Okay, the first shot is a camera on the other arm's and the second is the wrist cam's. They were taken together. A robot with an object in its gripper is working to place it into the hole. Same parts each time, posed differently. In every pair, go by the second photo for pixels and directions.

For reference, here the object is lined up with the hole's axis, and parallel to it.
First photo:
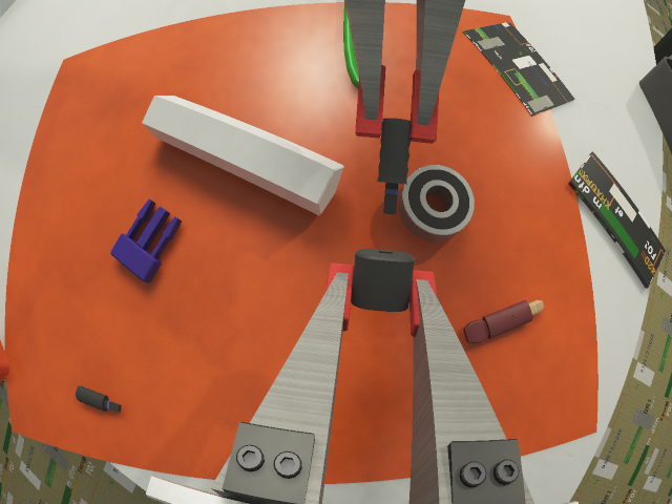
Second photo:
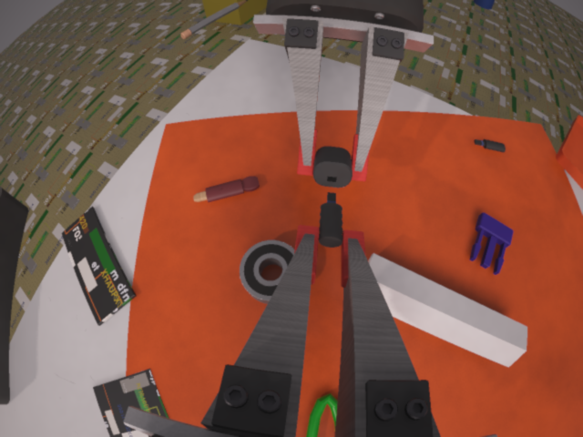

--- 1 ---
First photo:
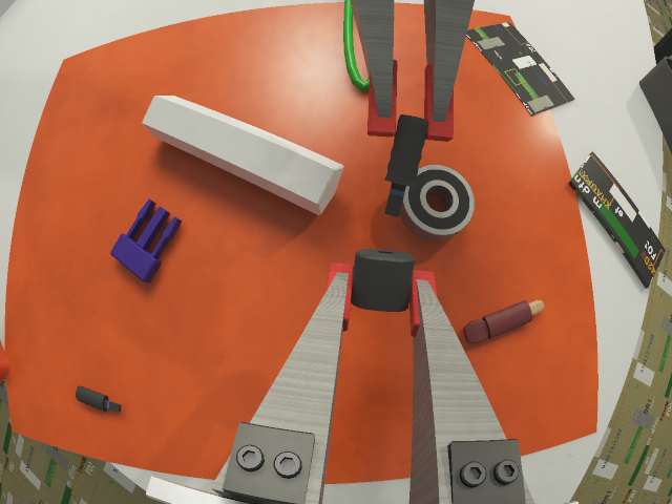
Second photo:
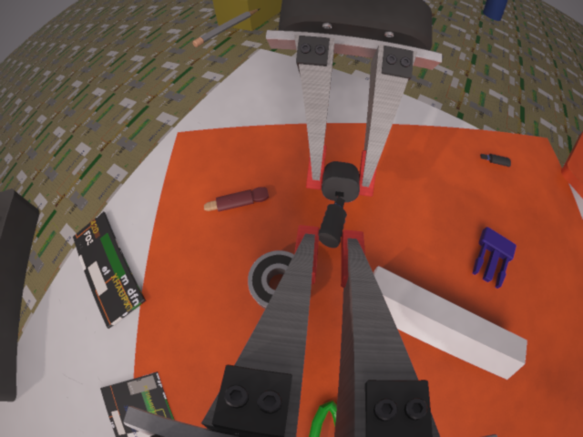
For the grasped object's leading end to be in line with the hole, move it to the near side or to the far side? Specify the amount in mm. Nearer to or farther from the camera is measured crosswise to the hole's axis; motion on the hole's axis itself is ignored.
6 mm to the far side

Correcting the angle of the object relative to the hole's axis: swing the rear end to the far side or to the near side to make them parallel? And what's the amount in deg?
5° to the far side
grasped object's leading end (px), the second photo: [340, 199]
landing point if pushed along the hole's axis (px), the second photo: [340, 184]

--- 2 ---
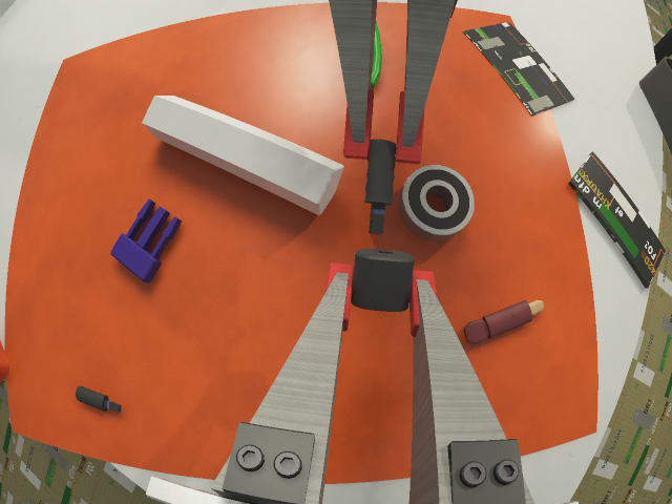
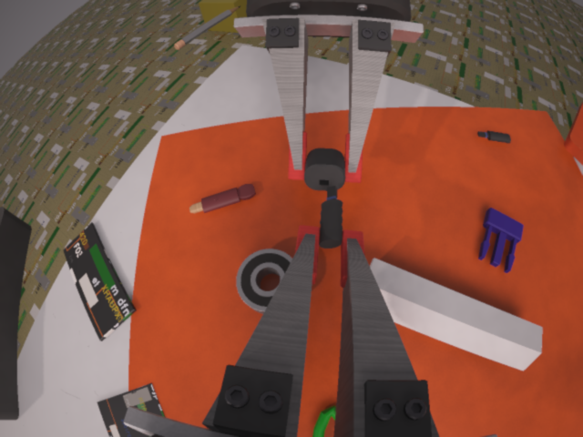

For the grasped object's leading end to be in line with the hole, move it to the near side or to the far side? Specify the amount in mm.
1 mm to the far side

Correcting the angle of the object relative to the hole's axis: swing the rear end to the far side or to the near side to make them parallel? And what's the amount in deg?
10° to the near side
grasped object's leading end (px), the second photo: [332, 188]
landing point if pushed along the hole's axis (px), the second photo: [332, 181]

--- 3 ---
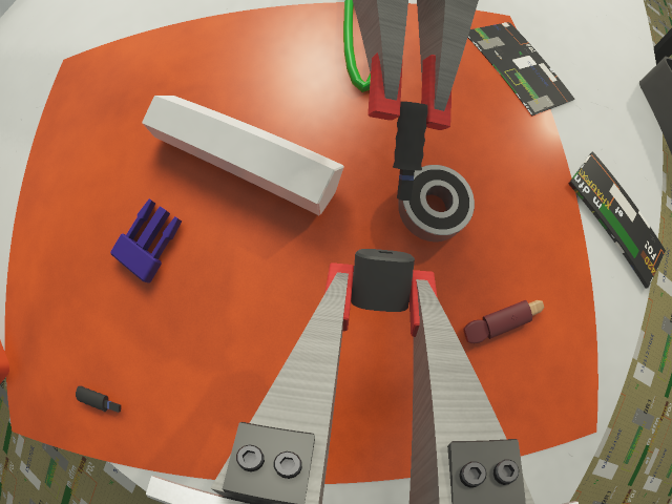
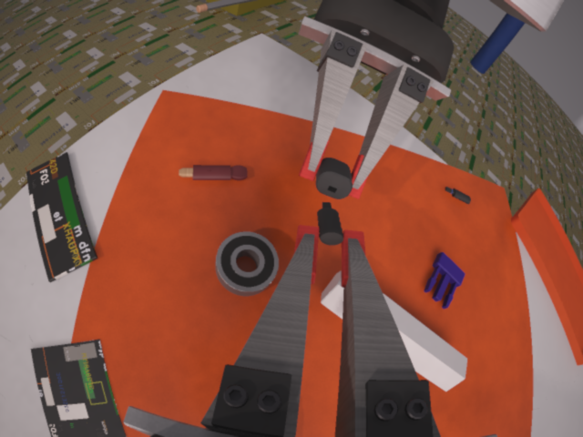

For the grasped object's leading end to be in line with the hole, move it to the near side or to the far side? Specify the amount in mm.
3 mm to the far side

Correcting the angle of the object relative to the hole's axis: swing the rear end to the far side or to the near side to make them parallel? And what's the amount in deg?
9° to the far side
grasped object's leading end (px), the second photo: [326, 204]
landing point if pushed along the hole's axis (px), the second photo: [326, 184]
